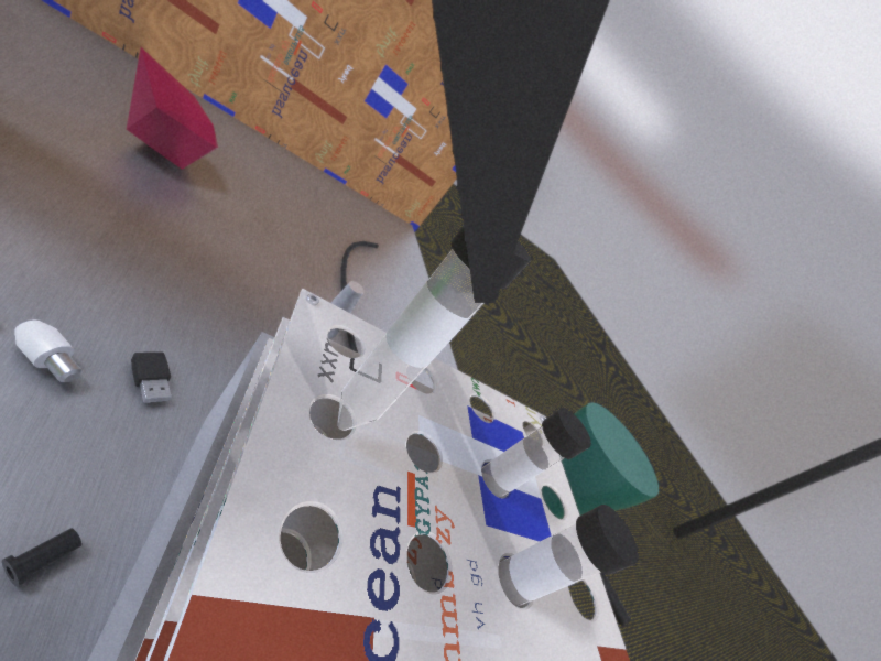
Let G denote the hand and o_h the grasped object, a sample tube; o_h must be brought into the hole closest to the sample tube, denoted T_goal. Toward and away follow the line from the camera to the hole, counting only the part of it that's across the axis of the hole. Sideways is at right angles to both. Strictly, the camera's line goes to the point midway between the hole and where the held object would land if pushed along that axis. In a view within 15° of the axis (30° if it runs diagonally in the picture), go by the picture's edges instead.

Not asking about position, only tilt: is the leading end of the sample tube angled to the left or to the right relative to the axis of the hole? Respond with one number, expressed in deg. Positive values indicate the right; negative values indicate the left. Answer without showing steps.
3
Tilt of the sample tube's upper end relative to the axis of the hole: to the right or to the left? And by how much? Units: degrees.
Left, 3 degrees
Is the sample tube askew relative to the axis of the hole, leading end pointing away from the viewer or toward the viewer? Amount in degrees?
Toward, 1 degree
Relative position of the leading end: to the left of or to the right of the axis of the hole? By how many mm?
Right, 4 mm
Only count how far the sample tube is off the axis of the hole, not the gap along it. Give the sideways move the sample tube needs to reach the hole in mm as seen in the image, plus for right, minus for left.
-4 mm
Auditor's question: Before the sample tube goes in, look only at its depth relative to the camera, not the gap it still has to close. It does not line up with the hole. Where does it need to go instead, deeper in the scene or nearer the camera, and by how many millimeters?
Deeper in the scene, 6 mm
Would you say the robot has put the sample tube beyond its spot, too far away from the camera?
No
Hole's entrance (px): (333, 416)
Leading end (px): (342, 425)
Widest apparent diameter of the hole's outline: 48 px
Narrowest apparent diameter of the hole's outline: 37 px
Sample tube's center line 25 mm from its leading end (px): (381, 379)
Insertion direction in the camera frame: [-0.63, 0.62, 0.46]
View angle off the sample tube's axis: 44 degrees
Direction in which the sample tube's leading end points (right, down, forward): [-0.60, 0.67, 0.44]
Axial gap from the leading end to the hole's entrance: 6 mm
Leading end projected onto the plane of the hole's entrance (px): (333, 434)
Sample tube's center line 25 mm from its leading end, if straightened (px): (384, 383)
